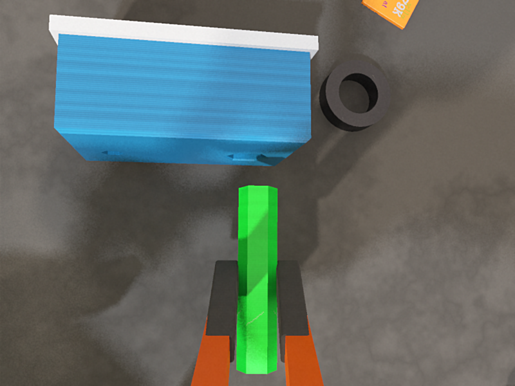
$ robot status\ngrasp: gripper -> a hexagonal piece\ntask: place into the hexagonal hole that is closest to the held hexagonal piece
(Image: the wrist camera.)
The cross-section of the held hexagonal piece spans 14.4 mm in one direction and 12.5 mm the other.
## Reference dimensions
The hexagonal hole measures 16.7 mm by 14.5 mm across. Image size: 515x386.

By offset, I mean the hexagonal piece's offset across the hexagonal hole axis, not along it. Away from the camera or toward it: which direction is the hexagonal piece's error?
Toward the camera.

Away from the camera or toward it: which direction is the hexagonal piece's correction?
Away from the camera.

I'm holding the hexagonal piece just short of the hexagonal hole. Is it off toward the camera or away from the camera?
It's off toward the camera.

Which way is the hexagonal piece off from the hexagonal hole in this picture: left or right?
right

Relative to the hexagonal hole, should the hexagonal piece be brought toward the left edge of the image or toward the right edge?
It should be brought toward the left edge.

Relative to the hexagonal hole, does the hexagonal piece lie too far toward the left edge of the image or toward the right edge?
It lies too far toward the right edge.
